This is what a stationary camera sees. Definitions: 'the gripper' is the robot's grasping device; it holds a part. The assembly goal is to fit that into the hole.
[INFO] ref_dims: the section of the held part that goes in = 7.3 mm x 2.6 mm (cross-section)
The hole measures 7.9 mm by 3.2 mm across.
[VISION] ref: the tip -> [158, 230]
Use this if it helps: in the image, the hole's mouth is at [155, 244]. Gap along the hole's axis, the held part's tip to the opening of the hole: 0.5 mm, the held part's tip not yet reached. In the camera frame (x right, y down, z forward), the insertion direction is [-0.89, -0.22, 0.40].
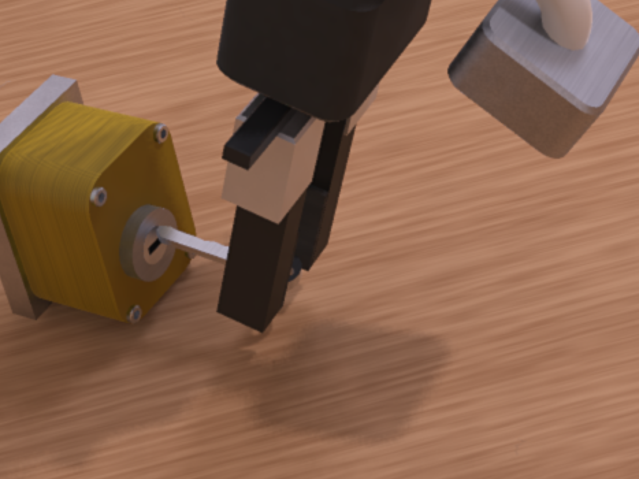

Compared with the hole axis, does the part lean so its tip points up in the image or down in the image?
Up
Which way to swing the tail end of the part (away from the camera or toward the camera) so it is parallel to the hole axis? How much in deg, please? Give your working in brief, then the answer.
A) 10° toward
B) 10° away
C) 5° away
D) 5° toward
If it were straight, the part would be seen about 57° from end-on
It's seen about 67° from end-on
Its tail end leans 67 - 57 = 10° away from the camera, so its tip points toward the camera
=> A
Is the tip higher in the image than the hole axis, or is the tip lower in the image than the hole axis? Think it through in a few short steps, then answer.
Tip at [158, 230], hole at [155, 244]
Gap along the axis ≈ 0.5 mm
Pushed straight in, it lands at [157, 230]
Its miss has a component of 14.5 px up in the image
Scale that way ≈ 3.03 px/mm
Offset = 14.5 / 3.03 = 4.8 mm
=> Higher
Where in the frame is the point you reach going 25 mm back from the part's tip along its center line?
[226, 253]
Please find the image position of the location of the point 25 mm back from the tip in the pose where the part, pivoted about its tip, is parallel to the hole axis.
[221, 247]
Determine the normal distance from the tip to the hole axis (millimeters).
4.9
